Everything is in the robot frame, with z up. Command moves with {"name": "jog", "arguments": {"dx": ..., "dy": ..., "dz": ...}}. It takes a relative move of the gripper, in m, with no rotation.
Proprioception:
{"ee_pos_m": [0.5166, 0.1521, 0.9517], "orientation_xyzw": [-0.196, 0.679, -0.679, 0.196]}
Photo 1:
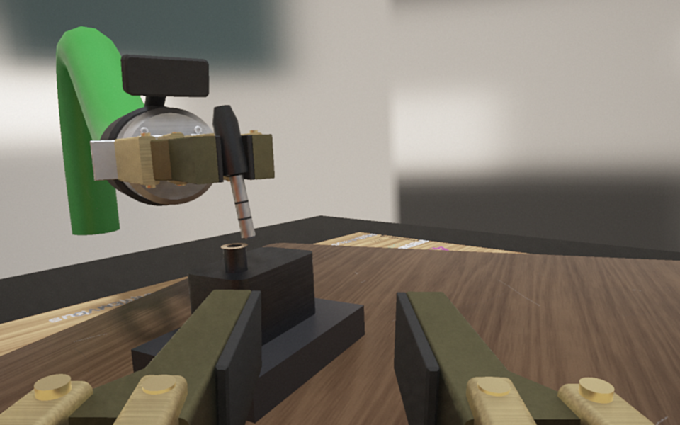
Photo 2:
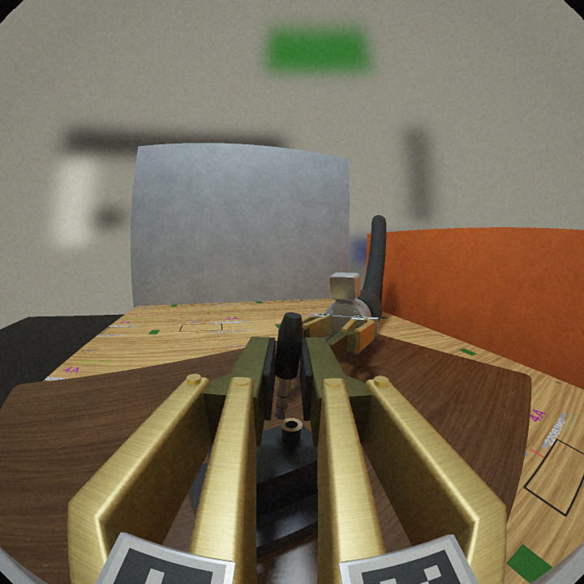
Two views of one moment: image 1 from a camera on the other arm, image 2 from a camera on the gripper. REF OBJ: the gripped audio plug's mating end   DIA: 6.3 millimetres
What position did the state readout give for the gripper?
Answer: [0.5166, 0.1521, 0.9517]
